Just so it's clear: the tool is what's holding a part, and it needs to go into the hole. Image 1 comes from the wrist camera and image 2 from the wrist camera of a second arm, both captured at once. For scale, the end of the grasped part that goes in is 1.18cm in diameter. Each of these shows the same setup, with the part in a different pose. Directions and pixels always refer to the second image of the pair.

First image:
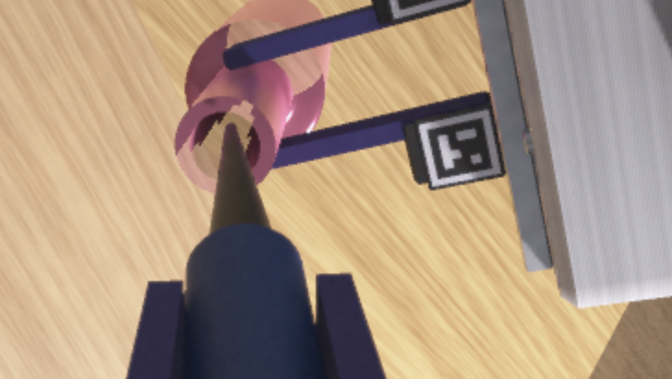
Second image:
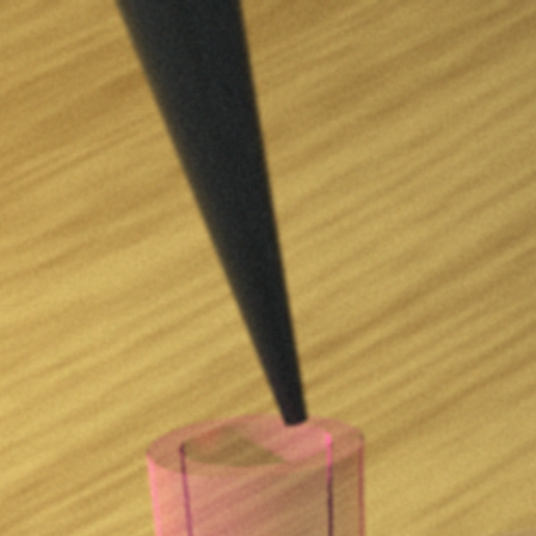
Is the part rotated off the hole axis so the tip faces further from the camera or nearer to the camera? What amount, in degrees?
7 degrees further

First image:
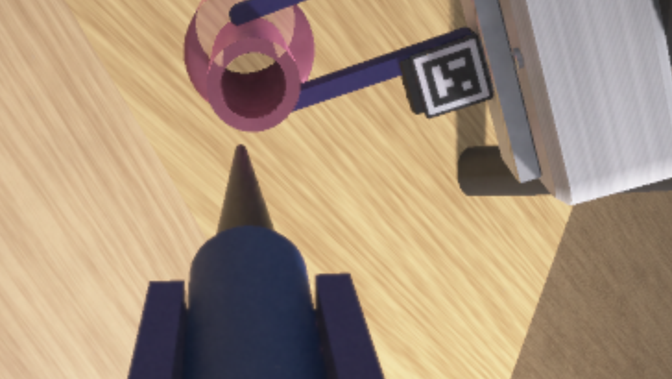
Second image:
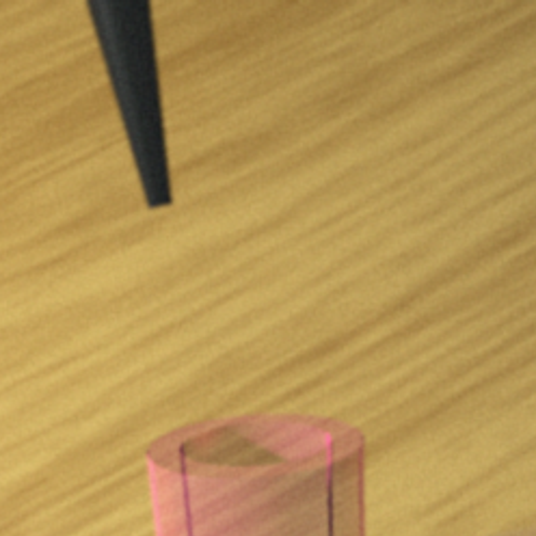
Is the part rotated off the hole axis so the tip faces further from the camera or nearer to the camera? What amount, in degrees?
2 degrees nearer

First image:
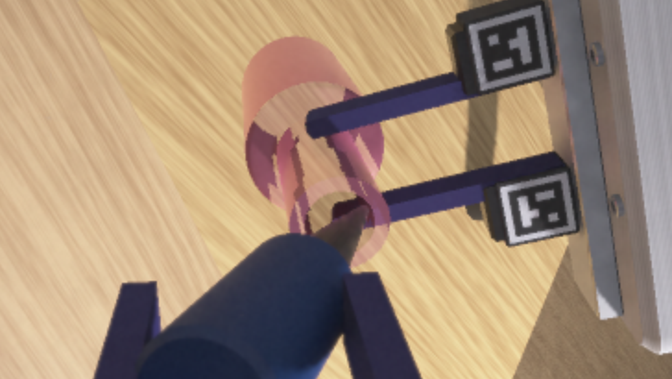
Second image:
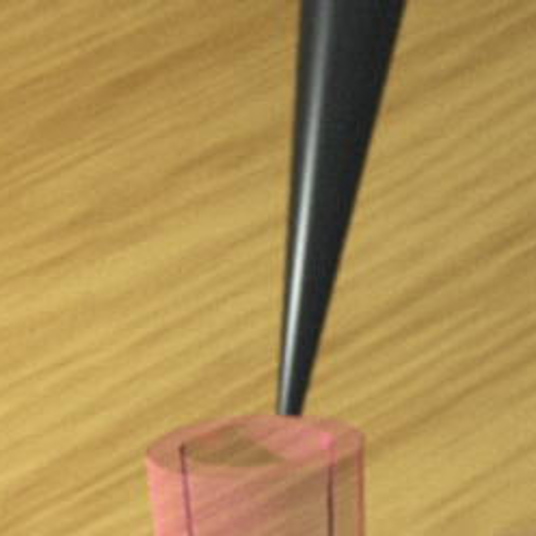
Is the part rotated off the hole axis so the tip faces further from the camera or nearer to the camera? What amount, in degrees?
18 degrees nearer
